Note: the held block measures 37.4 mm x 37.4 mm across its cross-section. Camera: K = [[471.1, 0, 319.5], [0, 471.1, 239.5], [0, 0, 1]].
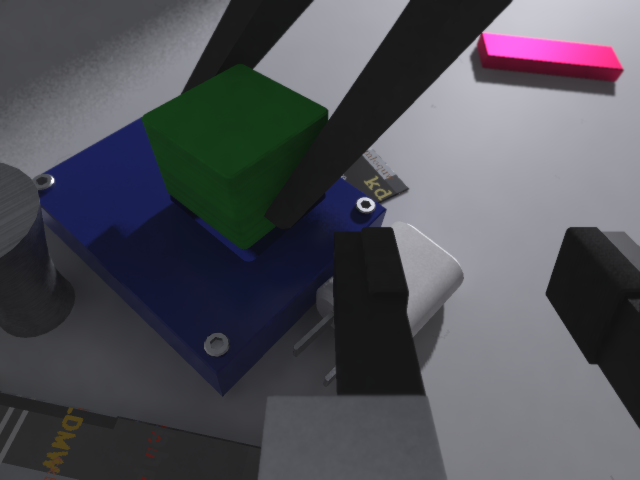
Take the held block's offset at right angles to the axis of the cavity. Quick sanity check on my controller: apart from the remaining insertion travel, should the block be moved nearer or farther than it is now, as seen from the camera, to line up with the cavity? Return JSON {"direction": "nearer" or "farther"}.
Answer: {"direction": "farther"}
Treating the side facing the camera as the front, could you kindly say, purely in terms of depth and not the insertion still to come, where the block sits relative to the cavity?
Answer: In front of it
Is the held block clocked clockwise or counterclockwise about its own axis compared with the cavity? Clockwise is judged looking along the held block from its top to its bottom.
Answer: Clockwise
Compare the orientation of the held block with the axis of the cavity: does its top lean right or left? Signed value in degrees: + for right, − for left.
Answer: -4
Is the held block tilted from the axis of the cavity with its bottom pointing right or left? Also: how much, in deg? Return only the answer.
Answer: Right, 4°
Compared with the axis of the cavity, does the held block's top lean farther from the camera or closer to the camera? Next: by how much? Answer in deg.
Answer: Farther, 5°
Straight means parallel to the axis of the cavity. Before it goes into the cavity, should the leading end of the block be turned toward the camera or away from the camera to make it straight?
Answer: away
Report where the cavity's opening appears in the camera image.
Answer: (249, 195)
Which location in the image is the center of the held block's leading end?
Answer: (248, 187)
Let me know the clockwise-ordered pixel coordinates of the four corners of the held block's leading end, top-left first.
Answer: (167, 191), (251, 137), (328, 184), (244, 250)
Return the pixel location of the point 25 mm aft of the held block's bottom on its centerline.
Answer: (237, 123)
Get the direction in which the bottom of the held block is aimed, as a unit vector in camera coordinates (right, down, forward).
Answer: [0.00, 0.63, 0.77]
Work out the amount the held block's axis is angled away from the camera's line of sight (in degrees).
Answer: 46°
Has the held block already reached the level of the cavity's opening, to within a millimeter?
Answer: No
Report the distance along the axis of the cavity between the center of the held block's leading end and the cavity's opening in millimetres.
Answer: 6.8 mm
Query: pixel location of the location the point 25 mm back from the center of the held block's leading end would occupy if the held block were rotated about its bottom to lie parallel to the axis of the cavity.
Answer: (244, 128)
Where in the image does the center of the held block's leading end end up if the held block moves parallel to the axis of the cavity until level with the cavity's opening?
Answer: (248, 201)
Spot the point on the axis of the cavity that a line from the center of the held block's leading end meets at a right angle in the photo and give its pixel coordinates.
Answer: (248, 182)
